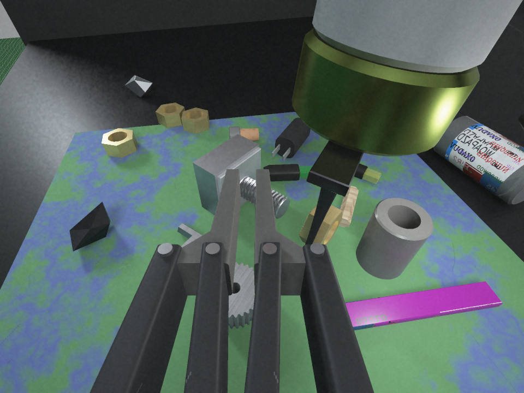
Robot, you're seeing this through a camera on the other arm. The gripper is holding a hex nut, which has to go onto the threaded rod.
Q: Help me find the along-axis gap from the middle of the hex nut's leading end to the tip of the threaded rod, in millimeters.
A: 26.3
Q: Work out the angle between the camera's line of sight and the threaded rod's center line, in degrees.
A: 70
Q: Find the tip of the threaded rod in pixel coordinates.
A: (283, 208)
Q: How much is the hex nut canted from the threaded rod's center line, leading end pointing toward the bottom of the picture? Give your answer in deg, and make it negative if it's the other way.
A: 0
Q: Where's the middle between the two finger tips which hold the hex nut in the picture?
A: (314, 234)
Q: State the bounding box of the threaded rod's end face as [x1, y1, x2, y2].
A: [276, 198, 289, 218]
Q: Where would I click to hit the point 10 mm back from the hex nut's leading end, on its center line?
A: (323, 227)
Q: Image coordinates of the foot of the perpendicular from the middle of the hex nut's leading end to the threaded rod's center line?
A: (310, 224)
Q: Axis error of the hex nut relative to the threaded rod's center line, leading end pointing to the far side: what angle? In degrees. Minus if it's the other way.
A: 0
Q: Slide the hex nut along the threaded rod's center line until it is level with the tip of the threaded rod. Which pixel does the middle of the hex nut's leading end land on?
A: (283, 205)
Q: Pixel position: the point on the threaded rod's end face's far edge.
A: (286, 210)
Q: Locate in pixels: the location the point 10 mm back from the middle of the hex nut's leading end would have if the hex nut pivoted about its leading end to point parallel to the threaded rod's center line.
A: (323, 227)
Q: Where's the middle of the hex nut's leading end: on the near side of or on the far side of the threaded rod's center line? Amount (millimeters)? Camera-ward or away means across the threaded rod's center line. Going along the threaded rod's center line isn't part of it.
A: Unclear from this view: somewhere between 5.0 mm to the near side and 5.0 mm to the far side. A closer look or another angle would help.
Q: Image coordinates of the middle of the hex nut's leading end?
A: (311, 221)
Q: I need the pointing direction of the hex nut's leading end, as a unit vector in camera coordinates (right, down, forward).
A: [-0.78, -0.45, 0.43]
